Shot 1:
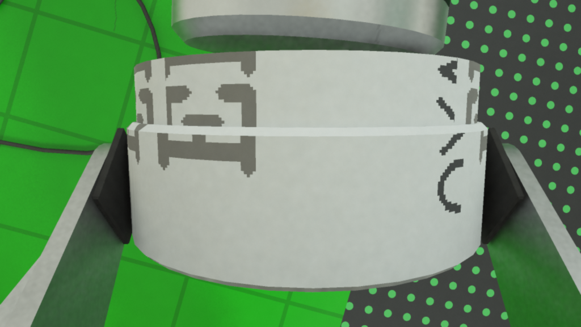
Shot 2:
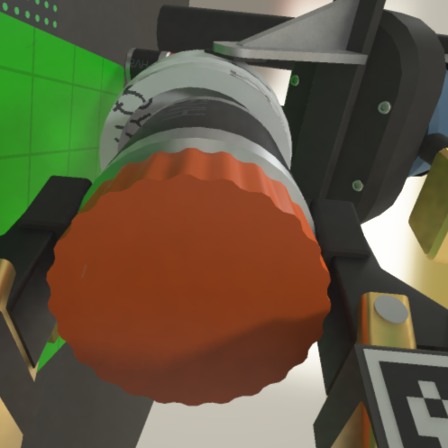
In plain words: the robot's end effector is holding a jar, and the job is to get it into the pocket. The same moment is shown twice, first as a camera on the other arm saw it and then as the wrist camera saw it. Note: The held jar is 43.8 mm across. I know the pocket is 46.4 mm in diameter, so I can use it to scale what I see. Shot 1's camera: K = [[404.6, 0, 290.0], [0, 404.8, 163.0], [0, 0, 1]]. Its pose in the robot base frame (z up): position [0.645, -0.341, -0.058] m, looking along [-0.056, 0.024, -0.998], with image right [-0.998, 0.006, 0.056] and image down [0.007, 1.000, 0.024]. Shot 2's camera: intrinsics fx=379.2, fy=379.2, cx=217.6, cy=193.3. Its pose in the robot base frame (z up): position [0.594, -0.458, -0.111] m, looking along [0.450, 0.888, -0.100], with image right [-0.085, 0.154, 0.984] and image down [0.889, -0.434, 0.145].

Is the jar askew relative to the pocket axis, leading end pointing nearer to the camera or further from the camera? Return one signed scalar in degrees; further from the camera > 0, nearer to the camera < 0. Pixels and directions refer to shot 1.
+2
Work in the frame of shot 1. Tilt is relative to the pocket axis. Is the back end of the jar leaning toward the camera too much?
Yes
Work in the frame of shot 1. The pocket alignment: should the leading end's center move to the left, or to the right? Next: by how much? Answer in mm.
0 mm
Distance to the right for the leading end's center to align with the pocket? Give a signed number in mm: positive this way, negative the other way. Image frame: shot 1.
0
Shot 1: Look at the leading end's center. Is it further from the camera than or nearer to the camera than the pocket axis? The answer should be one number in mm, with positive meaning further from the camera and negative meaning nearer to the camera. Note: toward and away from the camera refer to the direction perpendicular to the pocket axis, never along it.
-3
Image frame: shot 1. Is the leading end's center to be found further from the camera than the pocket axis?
no
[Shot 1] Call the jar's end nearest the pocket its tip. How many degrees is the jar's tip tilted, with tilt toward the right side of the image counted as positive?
-4°
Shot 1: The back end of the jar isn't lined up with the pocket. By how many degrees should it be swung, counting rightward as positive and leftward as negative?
-4°
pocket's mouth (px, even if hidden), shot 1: [304, 73]
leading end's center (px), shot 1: [305, 54]
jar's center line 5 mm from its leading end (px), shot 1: [308, 23]
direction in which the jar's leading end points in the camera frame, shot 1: [-0.07, 0.98, 0.16]
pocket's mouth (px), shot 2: [194, 166]
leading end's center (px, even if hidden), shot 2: [204, 171]
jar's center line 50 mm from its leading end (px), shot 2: [193, 269]
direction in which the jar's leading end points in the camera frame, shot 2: [0.00, -0.39, 0.92]
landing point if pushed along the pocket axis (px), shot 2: [205, 167]
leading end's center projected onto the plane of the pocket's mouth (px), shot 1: [305, 71]
